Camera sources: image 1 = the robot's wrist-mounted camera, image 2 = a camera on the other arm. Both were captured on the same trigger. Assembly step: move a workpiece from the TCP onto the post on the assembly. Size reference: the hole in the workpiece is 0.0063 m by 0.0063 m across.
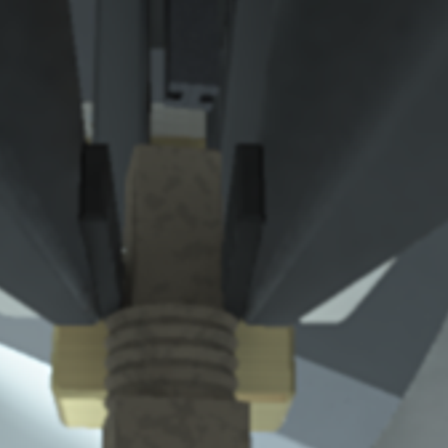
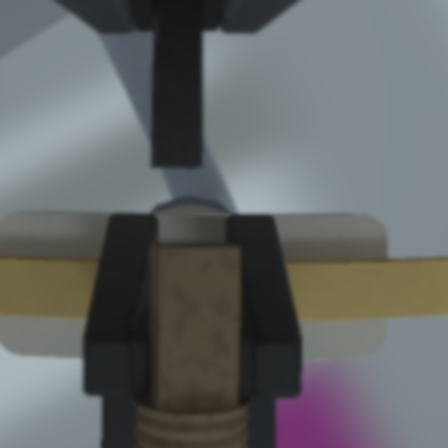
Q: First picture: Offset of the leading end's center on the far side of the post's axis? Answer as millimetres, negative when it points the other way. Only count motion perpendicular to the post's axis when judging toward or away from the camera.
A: 0.1

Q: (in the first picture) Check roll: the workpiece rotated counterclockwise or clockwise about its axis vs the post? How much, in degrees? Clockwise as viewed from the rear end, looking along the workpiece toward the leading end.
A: 0.0°

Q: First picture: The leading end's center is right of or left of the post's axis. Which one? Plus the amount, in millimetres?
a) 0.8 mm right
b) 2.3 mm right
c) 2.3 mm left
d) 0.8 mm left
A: c

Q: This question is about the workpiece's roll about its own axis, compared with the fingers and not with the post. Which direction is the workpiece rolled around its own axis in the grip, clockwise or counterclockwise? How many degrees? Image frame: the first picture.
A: 9.3° clockwise
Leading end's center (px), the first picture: (171, 165)
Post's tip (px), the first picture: (191, 97)
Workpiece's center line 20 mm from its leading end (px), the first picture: (171, 325)
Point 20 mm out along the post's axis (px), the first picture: (192, 245)
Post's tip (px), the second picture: (176, 167)
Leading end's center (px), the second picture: (193, 244)
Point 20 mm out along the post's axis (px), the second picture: (174, 325)
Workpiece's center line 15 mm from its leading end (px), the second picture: (192, 361)
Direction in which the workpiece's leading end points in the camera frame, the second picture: [0.01, -0.99, 0.13]
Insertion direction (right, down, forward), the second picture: [0.01, -0.99, 0.13]
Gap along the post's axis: 9.6 mm
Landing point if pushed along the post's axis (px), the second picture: (194, 167)
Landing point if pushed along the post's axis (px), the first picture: (171, 97)

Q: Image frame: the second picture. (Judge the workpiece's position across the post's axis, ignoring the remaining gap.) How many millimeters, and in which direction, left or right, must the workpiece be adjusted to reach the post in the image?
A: 2.3 mm, left

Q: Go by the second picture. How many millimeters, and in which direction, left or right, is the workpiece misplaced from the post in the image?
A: 2.3 mm, right
